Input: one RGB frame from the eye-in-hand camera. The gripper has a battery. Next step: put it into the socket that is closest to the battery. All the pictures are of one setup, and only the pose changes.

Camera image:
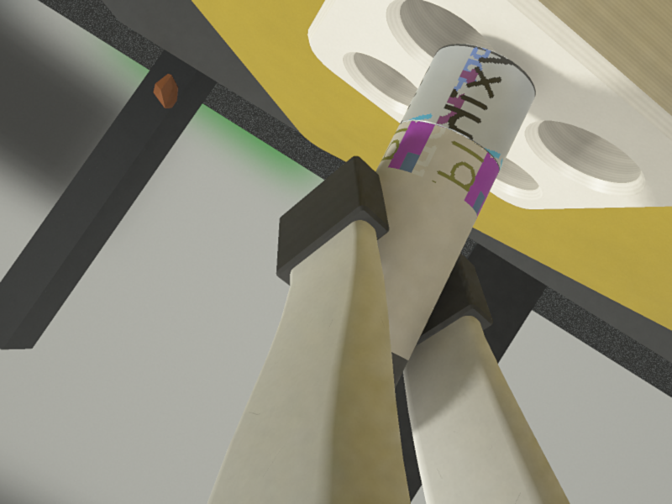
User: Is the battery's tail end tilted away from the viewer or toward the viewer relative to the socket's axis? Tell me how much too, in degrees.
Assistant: toward, 2°
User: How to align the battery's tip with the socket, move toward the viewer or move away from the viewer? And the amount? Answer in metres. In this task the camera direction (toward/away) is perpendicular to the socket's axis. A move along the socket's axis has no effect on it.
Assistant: away, 0.005 m

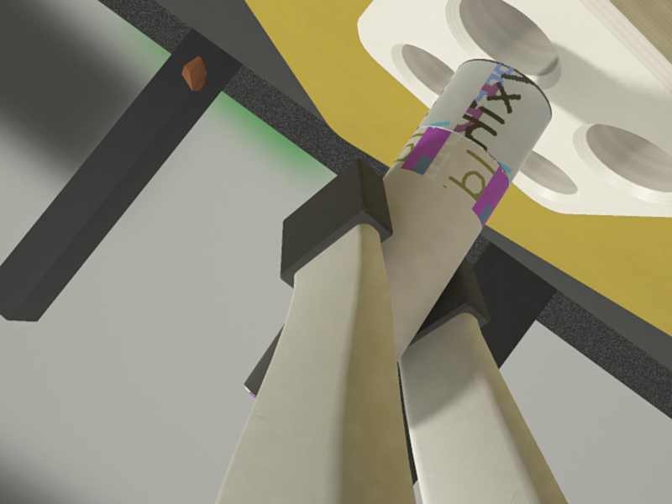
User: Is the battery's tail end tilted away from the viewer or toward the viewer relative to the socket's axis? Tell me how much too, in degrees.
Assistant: toward, 6°
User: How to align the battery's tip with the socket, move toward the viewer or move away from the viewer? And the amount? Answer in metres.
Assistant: away, 0.003 m

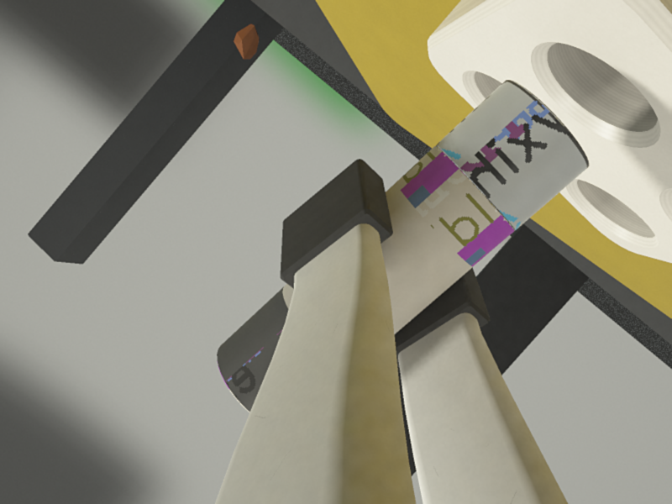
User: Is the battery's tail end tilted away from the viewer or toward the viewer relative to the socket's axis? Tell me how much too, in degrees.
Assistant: away, 9°
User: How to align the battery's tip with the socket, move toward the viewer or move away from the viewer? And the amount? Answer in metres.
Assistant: away, 0.005 m
